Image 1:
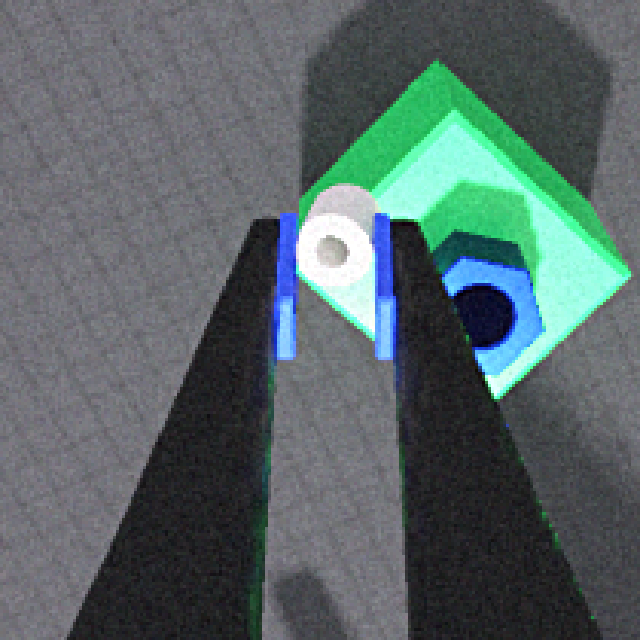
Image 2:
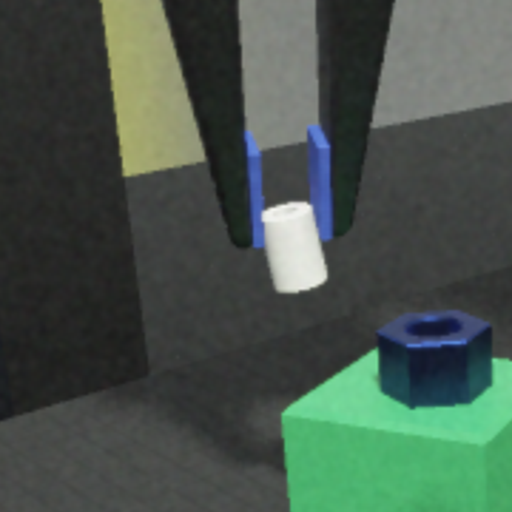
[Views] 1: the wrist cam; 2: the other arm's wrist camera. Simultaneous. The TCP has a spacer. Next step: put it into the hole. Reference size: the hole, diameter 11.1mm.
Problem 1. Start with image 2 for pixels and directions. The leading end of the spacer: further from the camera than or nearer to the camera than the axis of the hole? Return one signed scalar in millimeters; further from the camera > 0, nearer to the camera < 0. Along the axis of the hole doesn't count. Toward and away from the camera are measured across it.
+14.2
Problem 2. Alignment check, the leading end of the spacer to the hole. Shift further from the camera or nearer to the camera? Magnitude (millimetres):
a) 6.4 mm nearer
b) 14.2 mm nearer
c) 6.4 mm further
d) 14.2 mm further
b
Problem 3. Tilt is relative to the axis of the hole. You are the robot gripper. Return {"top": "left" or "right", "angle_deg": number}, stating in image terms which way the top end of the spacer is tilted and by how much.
{"top": "left", "angle_deg": 8}
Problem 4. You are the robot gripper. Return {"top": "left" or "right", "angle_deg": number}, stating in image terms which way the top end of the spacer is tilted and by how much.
{"top": "left", "angle_deg": 8}
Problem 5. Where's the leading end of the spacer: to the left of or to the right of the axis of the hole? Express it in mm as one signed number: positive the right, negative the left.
-25.3
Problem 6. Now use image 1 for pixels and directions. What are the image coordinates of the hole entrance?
(479, 318)
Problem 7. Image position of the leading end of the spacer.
(346, 218)
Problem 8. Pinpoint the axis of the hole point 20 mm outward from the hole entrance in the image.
(494, 372)
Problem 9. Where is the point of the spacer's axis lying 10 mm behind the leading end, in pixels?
(337, 240)
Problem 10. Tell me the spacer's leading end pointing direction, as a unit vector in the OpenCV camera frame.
[0.14, -0.32, 0.94]
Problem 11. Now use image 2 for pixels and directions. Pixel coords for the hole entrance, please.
(433, 326)
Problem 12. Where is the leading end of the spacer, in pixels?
(301, 281)
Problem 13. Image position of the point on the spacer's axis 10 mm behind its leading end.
(289, 234)
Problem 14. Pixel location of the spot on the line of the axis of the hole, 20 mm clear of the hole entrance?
(428, 225)
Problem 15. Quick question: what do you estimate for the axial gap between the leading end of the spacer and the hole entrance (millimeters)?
6.6 mm
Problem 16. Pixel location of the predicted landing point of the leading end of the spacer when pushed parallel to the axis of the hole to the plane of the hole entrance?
(303, 313)
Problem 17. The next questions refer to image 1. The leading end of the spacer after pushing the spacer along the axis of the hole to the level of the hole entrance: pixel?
(345, 204)
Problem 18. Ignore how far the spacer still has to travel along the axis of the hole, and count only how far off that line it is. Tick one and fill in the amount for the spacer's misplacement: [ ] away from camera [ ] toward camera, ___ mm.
Toward camera, 22.6 mm
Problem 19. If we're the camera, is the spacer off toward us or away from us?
toward us
